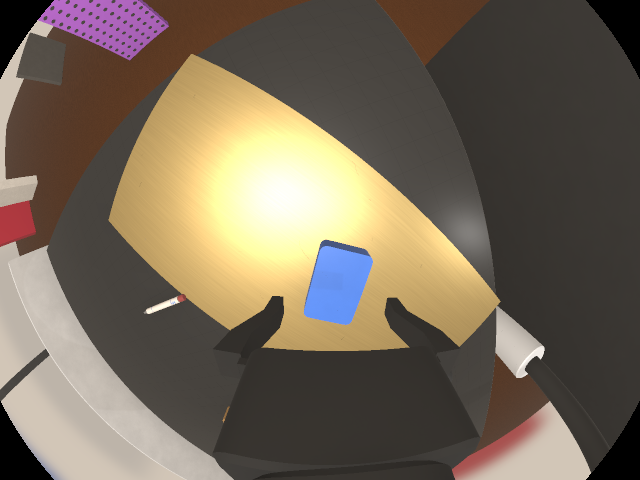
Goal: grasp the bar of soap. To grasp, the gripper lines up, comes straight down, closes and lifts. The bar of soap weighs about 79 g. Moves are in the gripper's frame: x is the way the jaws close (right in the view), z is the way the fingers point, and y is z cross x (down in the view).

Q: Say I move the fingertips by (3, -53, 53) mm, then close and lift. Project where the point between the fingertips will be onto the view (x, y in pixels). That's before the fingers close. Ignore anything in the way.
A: (338, 229)

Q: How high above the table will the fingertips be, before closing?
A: 10 mm

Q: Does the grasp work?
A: No

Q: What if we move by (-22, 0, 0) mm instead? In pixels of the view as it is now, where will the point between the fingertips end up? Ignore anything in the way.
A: (308, 306)

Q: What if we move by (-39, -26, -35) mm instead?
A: (278, 298)
